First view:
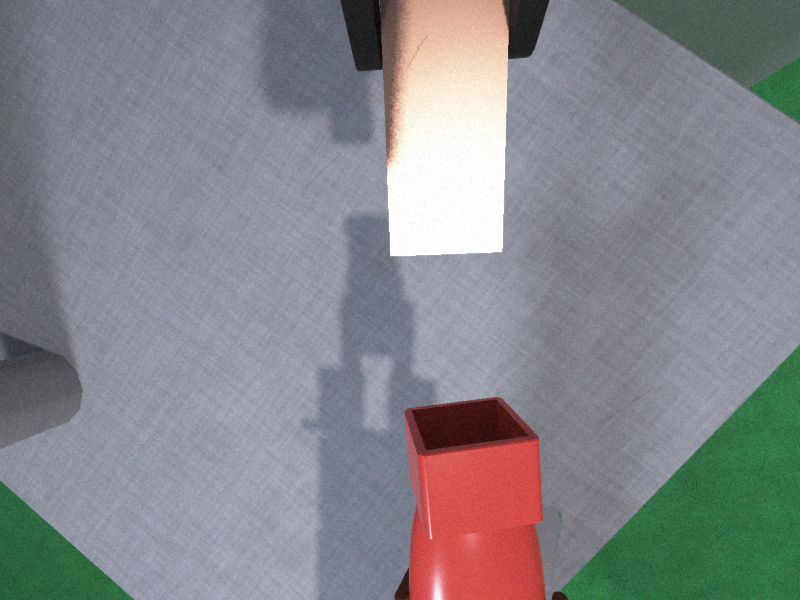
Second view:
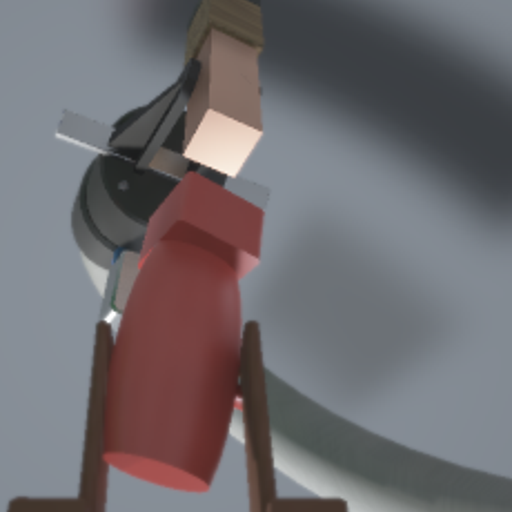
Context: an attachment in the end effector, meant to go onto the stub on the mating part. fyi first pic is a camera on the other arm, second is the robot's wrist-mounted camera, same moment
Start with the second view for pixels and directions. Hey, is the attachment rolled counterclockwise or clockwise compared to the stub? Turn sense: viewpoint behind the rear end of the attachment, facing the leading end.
clockwise
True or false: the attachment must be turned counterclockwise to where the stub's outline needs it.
True
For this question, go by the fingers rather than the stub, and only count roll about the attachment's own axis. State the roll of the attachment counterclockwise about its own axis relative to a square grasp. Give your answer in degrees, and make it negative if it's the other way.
-29
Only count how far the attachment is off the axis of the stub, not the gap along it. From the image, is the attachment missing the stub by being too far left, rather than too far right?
Yes
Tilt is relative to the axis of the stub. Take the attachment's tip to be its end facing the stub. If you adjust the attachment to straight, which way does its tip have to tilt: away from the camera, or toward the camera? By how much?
Away from the camera, 6 degrees
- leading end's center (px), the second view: [205, 215]
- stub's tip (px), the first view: [440, 244]
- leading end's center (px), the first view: [465, 421]
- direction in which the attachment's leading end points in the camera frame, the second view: [0.17, -0.79, 0.59]
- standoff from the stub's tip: 39.5 mm
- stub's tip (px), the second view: [222, 144]
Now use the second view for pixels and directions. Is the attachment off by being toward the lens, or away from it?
Toward the lens, 2.3 mm.
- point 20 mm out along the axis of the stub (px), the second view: [221, 181]
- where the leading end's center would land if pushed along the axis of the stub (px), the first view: [466, 243]
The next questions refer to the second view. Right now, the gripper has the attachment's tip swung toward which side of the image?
Right
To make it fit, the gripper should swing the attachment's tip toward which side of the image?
Left
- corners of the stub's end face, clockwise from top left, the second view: [208, 108], [262, 132], [234, 177], [182, 155]
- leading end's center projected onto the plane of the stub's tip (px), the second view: [208, 138]
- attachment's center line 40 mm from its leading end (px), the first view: [477, 585]
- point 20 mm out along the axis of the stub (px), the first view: [441, 340]
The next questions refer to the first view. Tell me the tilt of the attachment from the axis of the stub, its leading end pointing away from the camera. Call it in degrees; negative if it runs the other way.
+8
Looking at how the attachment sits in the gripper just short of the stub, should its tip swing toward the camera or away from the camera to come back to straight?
Its tip should swing 8° toward the camera.
